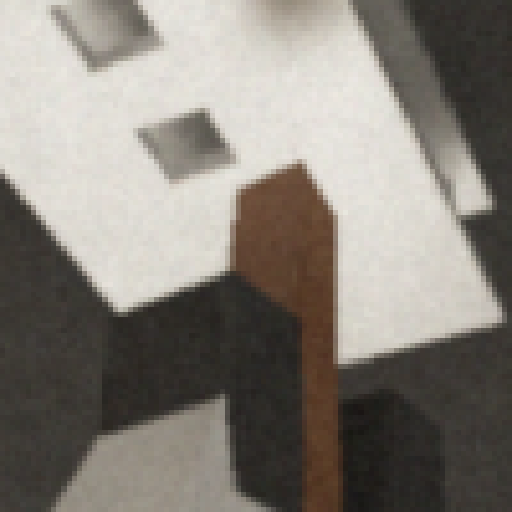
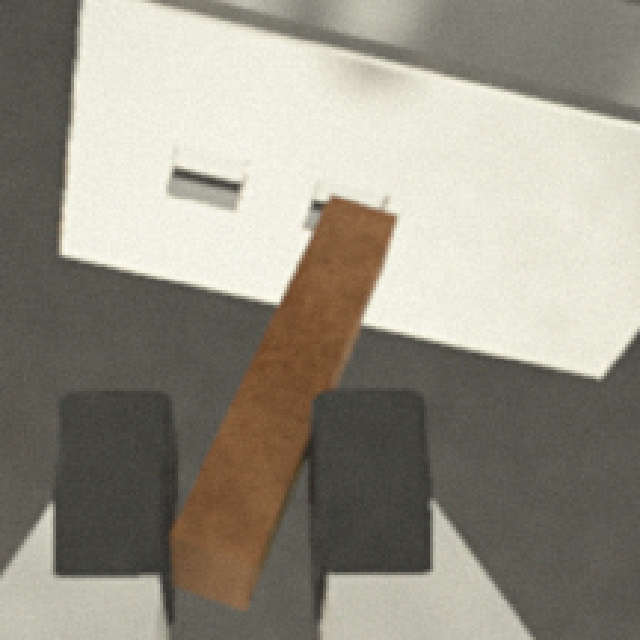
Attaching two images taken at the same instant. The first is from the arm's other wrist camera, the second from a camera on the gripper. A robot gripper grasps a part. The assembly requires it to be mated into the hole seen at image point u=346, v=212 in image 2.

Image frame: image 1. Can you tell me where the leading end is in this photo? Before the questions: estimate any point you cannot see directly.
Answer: (286, 202)
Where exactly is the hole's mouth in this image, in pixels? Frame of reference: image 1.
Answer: (186, 147)
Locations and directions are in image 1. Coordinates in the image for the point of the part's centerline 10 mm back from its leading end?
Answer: (283, 264)
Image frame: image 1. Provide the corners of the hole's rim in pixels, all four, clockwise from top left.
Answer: (131, 132), (204, 107), (239, 163), (169, 185)
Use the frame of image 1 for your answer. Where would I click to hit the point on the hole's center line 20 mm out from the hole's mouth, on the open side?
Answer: (175, 298)
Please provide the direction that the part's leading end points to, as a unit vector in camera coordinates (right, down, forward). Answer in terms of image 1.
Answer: [0.01, -0.65, 0.76]
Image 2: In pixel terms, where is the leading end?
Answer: (358, 230)
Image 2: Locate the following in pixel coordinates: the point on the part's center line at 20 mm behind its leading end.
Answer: (296, 371)
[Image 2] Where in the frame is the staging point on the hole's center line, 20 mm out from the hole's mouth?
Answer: (327, 356)
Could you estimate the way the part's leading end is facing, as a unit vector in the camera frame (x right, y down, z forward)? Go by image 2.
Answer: [0.32, -0.74, 0.59]
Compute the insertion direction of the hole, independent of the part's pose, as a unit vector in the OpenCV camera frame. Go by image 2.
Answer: [0.13, -0.84, 0.52]
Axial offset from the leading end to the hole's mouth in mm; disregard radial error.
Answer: 12.5 mm
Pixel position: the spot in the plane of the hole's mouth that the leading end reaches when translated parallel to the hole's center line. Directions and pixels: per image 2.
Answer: (369, 140)
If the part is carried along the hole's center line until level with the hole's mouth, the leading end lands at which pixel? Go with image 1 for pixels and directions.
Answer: (287, 110)
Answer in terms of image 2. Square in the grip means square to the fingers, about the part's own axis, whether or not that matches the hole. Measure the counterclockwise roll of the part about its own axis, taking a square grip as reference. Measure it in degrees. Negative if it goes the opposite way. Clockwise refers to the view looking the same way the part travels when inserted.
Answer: -6.8
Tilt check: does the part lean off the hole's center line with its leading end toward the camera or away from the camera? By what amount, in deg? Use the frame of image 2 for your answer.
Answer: 6.4 degrees away
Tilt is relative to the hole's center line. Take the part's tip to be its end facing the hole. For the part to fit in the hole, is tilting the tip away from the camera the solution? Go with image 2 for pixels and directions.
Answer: No
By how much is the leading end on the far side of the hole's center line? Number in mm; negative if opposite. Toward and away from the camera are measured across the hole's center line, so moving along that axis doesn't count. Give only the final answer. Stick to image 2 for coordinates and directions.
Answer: -11.2
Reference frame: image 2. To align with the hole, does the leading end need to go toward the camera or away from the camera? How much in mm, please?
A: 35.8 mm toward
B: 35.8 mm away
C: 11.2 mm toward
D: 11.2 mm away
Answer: D
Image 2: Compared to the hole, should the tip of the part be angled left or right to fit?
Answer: Left.
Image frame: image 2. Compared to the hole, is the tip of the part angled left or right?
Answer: Right.
